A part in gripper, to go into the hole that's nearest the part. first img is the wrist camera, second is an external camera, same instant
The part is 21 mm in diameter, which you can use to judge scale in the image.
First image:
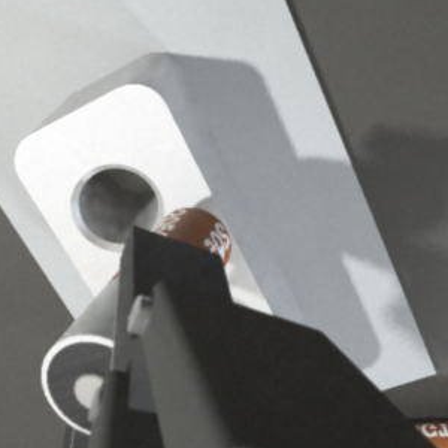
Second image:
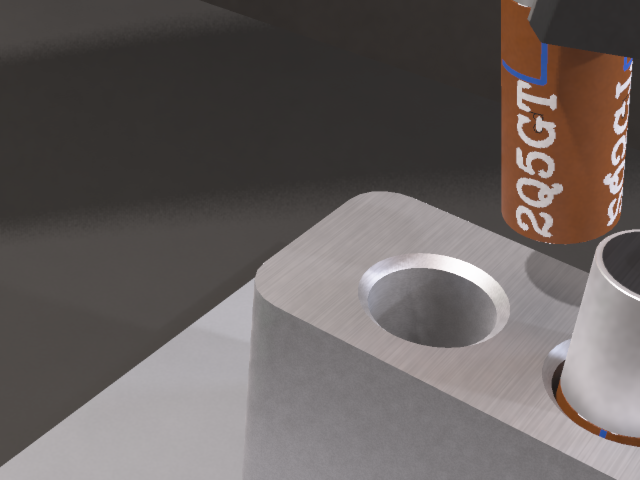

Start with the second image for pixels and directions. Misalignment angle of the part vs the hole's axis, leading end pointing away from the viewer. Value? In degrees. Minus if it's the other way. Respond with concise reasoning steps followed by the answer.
Leading end at (560, 210)
20 mm back along its center line: (564, 114)
If it were straight, that would be at (584, 112)
The difference has a component of 3.6 px toward the viewer
At about 2.65 px/mm, that's 3.6 / 2.65 = 1.4 mm
Its back end leans asin(1.4 / 20) = 4° that way, so its leading end points away from the viewer
=> 4
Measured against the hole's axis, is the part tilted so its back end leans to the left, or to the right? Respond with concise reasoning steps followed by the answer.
Leading end at (560, 210)
20 mm back along its center line: (564, 114)
If it were straight, that would be at (584, 112)
The difference has a component of 20.3 px to the left
At about 6.02 px/mm, that's 20.3 / 6.02 = 3.4 mm
Its back end leans asin(3.4 / 20) = 10° that way, so its leading end points to the right
=> Left
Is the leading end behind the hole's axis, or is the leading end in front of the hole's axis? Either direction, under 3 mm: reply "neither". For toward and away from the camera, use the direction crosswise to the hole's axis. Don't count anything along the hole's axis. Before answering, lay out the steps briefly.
The second image: leading end at (560, 210), hole at (433, 297)
The first image: leading end at (192, 244), hole at (117, 209)
Let g be the gap along the axis, d the offset away from the second image's camera, and s the offset to the right in the second image
s ≈ 18.8 mm
In the second image it looks 19.5 mm out along the axis: 0.8 g + 0.6 d - 0.03 s = 19.5
In the first image it looks 0.2 mm out along the axis: 0.42 g - 0.87 d + 0.28 s = 0.2
Solving: g = 15.2 mm, d = 13.2 mm
=> Behind
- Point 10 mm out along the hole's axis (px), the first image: (110, 223)
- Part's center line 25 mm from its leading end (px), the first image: (166, 283)
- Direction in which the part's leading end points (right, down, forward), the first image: [0.29, -0.41, 0.86]
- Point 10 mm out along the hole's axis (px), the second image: (442, 252)
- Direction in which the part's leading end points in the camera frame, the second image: [0.10, 0.80, 0.59]
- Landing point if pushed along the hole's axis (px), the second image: (543, 278)
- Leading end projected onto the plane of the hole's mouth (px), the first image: (195, 221)
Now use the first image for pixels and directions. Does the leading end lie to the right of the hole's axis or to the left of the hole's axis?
Right
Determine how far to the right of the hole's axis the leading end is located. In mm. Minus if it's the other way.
22.7
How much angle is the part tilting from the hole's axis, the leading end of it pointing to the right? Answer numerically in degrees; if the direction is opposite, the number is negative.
10
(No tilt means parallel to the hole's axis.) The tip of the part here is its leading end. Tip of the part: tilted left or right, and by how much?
Right by 10°
